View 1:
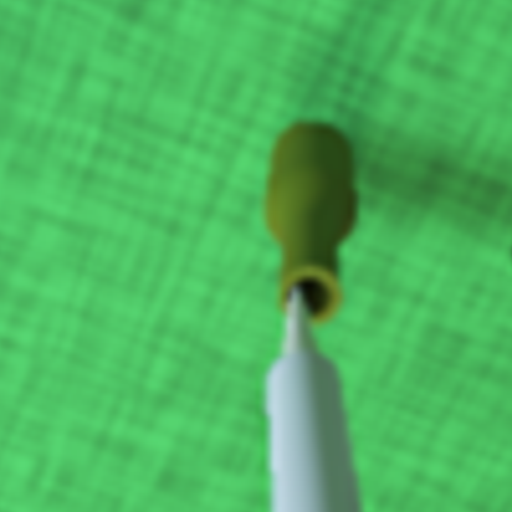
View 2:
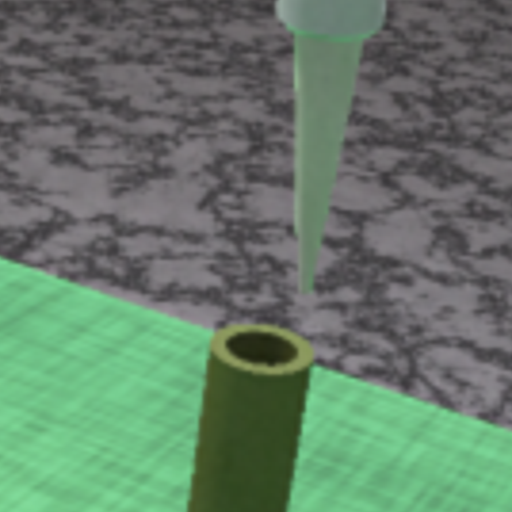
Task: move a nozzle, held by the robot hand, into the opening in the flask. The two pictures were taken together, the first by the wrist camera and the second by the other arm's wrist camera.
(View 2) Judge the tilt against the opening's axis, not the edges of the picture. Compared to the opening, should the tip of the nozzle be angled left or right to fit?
Left.

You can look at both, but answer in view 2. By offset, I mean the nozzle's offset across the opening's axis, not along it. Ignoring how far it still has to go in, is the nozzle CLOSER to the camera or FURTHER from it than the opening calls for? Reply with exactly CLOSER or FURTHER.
FURTHER

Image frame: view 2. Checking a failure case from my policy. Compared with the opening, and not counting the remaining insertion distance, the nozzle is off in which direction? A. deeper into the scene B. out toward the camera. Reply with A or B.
A

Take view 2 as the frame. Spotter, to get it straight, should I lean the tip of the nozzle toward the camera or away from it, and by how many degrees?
Toward the camera, 3.6°

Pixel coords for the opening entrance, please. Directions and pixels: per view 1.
(309, 297)

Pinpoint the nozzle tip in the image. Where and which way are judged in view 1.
(295, 292)

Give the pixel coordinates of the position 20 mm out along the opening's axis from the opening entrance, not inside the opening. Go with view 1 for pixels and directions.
(309, 339)

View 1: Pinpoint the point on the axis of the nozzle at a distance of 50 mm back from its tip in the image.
(310, 430)

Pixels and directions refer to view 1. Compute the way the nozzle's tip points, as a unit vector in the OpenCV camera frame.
[-0.10, -0.36, 0.93]

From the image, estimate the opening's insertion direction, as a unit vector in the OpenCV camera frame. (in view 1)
[-0.03, -0.32, 0.95]

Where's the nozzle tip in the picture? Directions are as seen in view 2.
(304, 290)

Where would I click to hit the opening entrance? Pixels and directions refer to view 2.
(262, 348)

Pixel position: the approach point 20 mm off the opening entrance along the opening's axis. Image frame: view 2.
(283, 197)

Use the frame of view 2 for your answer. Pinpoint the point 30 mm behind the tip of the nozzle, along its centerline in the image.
(326, 59)

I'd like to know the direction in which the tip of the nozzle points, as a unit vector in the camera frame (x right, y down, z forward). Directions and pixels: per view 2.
[-0.02, 0.91, 0.40]

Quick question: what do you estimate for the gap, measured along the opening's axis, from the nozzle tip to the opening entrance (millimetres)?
7.2 mm

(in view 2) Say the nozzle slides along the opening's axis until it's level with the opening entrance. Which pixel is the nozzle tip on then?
(296, 342)

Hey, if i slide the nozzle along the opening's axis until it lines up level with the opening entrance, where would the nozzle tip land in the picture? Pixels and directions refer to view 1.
(296, 278)

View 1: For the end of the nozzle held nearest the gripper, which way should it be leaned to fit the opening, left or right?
left

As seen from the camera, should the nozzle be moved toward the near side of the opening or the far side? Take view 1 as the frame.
far

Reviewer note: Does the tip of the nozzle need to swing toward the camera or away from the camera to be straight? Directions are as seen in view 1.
The tip needs to swing 2.3° away from the camera.

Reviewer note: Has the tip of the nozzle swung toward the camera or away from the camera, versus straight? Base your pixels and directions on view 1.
The tip has swung 2.3° toward the camera.
